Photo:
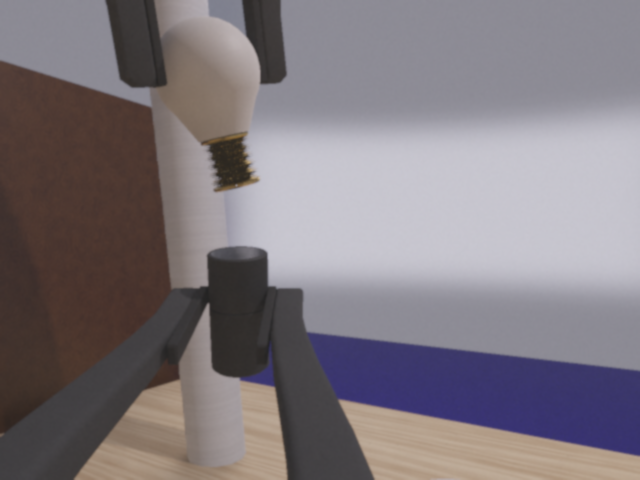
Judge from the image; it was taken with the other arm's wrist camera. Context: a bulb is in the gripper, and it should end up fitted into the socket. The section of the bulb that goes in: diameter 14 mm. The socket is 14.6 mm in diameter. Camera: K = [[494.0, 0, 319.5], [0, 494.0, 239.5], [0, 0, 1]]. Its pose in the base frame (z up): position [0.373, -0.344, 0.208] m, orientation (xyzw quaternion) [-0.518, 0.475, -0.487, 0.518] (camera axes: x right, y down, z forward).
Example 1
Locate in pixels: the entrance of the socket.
(237, 252)

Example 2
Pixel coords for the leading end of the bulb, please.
(237, 186)

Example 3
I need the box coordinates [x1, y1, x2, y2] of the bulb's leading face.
[213, 180, 260, 192]

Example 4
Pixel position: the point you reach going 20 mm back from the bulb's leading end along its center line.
(218, 114)

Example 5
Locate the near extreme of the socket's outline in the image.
(237, 259)

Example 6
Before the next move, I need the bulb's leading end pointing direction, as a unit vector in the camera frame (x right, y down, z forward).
[0.22, 0.95, 0.21]

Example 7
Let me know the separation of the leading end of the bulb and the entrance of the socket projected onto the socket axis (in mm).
18.4 mm

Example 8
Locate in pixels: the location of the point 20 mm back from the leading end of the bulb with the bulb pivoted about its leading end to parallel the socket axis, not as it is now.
(235, 112)

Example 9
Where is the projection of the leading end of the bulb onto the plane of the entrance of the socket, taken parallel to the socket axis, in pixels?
(239, 250)

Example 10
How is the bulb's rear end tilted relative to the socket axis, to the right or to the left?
Left

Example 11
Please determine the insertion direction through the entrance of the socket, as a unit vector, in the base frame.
[0.23, 0.01, -0.97]

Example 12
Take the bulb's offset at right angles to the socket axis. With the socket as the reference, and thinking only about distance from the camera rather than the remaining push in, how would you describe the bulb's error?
Further from the camera than the target

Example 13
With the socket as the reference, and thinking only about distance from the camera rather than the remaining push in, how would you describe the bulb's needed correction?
Closer to the camera

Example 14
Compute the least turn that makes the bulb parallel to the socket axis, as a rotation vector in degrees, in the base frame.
[13, 1, 3]

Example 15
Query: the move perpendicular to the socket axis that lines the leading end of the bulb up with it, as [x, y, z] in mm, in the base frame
[-2.6, -0.2, -0.6]
